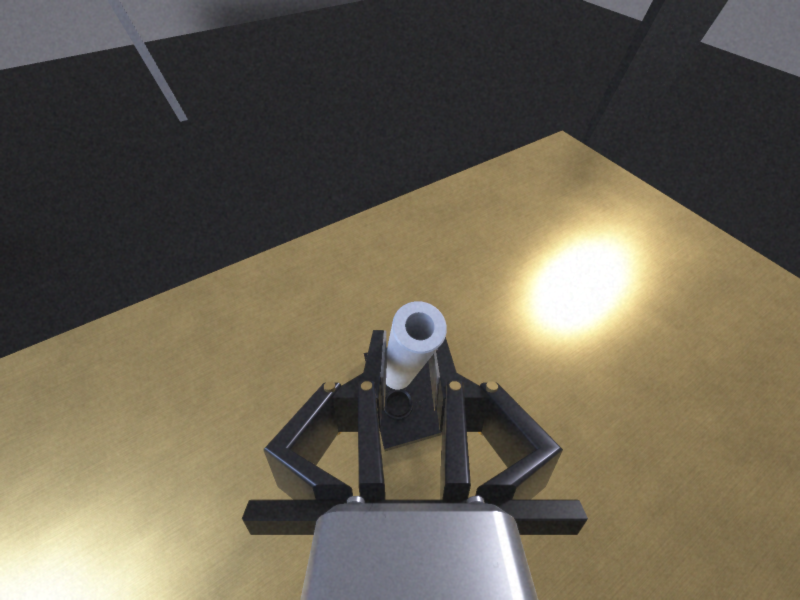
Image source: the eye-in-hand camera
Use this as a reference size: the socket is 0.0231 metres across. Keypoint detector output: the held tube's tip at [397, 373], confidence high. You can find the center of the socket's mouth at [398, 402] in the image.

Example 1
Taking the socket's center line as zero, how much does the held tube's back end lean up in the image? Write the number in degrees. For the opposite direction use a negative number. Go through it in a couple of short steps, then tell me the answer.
Lower end at [397, 373]
50 mm back along its center line: [404, 358]
If it were straight, that would be at [397, 346]
The difference has a component of 11.2 px down in the image
At about 1.6 px/mm, that's 11.2 / 1.6 = 7.0 mm
Its back end leans asin(7.0 / 50) = 8° that way, so its lower end points up in the image
Answer: -8

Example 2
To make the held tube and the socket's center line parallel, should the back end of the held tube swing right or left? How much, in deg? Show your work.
Lower end at [397, 373]
50 mm back along its center line: [404, 358]
If it were straight, that would be at [397, 346]
The difference has a component of 7.7 px right
At about 1.7 px/mm, that's 7.7 / 1.7 = 4.5 mm
Its back end leans asin(4.5 / 50) = 5° that way, so its lower end points left
Answer: left, 5°
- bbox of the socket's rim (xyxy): [386, 390, 409, 414]
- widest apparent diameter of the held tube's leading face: 31 px
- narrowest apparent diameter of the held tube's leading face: 30 px
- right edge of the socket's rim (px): [409, 402]
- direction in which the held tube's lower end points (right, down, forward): [-0.09, 0.40, 0.91]

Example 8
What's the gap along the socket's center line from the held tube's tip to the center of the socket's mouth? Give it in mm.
Unclear when looking along the axis: probably 66 to 98 mm. A side view would settle it.
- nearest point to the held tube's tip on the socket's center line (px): [397, 373]
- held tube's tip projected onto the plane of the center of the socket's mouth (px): [398, 402]
